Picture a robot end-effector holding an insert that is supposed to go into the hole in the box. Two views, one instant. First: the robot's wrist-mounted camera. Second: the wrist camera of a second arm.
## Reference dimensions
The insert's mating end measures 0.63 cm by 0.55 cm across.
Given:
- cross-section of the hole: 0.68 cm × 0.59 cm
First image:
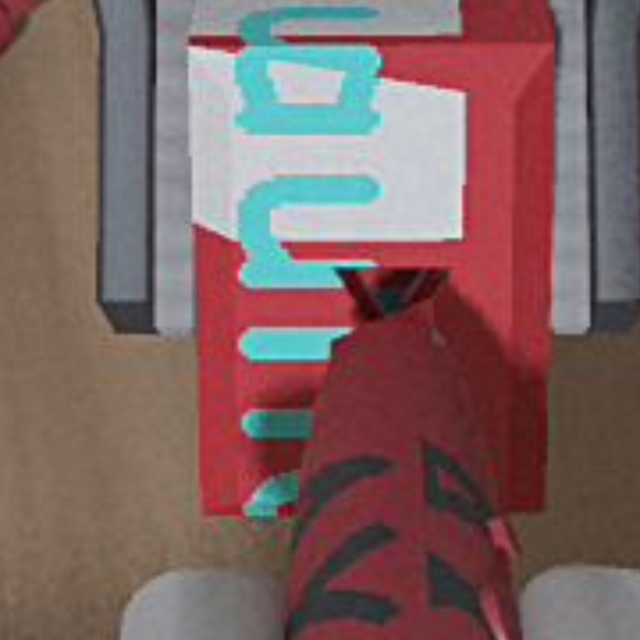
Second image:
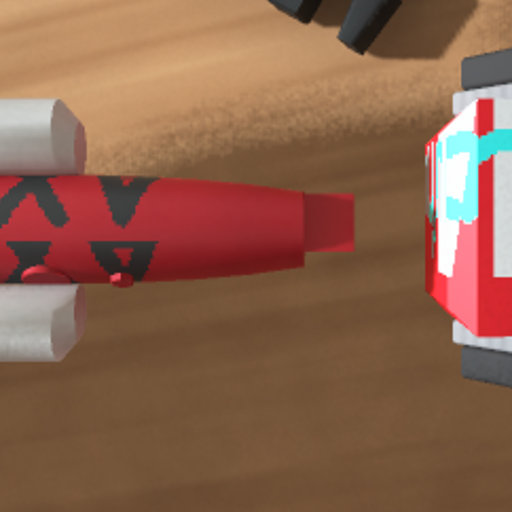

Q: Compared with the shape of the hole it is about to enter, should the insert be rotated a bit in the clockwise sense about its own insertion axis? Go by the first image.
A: Yes

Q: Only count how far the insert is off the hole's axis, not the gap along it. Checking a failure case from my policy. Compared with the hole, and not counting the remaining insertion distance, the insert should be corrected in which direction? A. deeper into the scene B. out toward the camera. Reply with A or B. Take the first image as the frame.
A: A
